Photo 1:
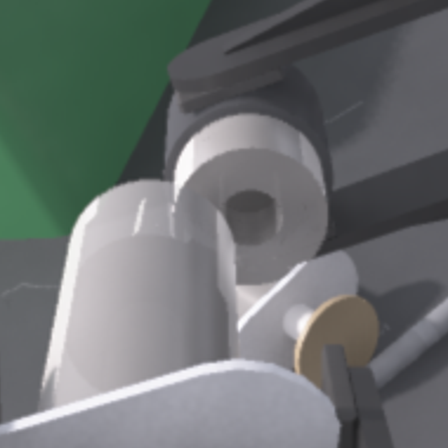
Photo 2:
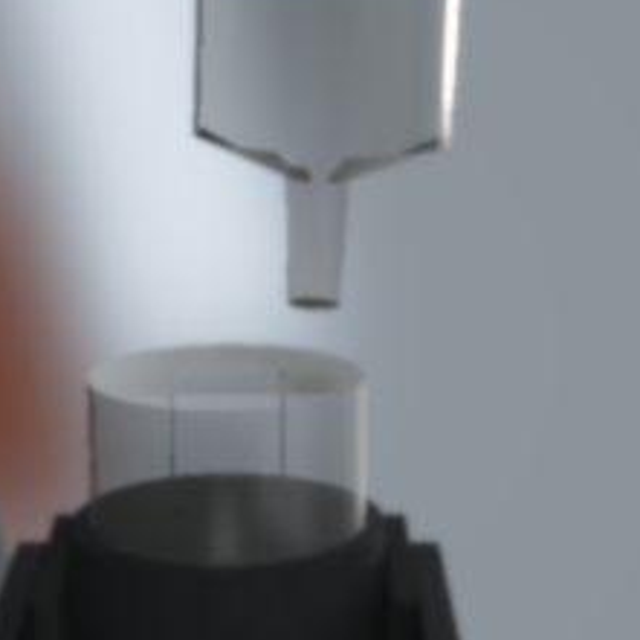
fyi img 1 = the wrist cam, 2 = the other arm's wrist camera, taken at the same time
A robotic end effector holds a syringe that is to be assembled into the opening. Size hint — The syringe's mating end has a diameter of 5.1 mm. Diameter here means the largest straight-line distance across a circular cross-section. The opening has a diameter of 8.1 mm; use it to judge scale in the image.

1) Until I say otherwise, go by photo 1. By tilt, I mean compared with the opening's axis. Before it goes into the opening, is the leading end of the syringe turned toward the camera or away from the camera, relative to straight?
away

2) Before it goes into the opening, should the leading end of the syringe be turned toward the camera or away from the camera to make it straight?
toward

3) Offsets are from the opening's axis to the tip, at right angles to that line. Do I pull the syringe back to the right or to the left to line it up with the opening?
right

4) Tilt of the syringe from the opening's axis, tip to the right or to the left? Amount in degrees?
0°

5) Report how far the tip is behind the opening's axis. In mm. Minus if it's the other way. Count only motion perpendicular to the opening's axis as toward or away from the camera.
-2.6

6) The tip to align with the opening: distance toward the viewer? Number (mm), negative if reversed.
-2.6

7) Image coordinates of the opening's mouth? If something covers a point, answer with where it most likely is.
(250,218)

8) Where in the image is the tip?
(155,210)

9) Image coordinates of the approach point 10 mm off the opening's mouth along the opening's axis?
(253,256)

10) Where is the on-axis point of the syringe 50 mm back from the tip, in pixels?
(139,438)

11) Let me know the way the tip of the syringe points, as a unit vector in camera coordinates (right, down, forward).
[-0.04, -0.39, 0.92]

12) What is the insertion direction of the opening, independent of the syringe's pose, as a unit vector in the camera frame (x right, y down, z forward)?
[-0.03, -0.43, 0.90]

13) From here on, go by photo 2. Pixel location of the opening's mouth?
(226,374)

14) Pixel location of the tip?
(314,303)

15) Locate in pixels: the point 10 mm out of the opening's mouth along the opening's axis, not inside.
(225,234)

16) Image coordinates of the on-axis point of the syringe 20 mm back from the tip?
(324,36)

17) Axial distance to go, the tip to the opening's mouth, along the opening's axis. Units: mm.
3.0 mm

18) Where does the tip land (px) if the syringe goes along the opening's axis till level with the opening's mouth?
(314,342)

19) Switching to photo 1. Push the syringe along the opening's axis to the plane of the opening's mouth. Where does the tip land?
(156,199)
